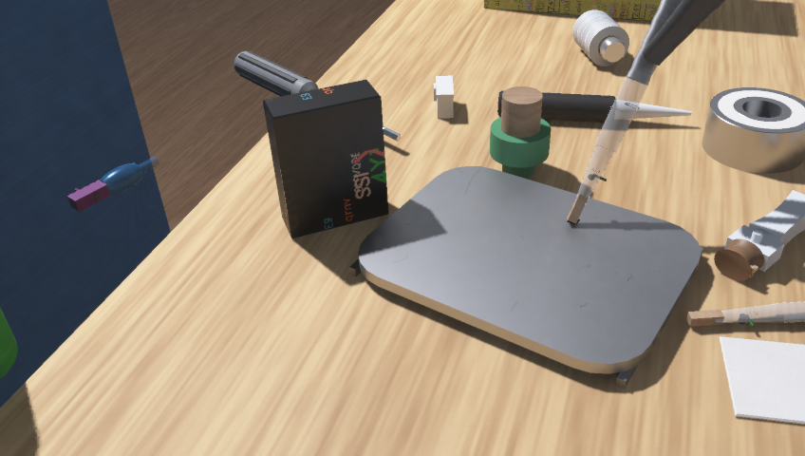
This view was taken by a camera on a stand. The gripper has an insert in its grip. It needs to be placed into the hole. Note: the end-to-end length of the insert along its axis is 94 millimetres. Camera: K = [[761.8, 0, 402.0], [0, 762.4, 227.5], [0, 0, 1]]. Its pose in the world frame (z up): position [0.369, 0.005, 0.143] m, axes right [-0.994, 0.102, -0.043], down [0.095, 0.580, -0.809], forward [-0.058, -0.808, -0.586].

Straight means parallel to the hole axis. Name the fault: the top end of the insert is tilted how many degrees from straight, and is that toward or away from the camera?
30 degrees away from the camera
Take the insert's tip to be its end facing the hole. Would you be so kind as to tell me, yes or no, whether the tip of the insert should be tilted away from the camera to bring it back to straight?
Yes
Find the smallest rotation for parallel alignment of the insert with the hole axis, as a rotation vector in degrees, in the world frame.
[-21, 28, 0]
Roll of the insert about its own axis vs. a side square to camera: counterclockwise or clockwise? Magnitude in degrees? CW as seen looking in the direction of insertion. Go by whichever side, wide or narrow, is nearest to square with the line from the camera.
Unclear from this view: somewhere between 5° counterclockwise and 50° counterclockwise. A closer look or another angle would help.
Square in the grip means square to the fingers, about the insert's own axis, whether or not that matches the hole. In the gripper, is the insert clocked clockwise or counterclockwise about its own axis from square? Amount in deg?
Hard to tell from this view: somewhere between 20° clockwise and 26° counterclockwise. I'd look again from closer, or from another side.
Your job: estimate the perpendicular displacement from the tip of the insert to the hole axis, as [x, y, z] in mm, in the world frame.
[-1.7, -2.4, 0.0]
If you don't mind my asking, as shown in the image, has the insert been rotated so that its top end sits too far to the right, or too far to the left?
Its top end sits 19° too far to the right.
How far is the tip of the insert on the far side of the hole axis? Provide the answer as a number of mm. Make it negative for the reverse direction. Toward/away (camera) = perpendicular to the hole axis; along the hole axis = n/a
-2.8
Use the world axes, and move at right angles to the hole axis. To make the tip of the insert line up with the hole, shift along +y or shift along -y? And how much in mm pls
2.4 mm -y
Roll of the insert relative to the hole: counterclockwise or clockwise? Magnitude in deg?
Hard to tell from this view: somewhere between 15° counterclockwise and 60° counterclockwise. I'd look again from closer, or from another side.
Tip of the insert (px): (571, 221)
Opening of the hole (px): (573, 220)
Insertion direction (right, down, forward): [0.04, 0.81, 0.59]
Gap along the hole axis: 1.5 mm
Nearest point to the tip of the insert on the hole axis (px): (573, 217)
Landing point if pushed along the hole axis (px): (570, 224)
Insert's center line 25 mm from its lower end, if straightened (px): (577, 167)
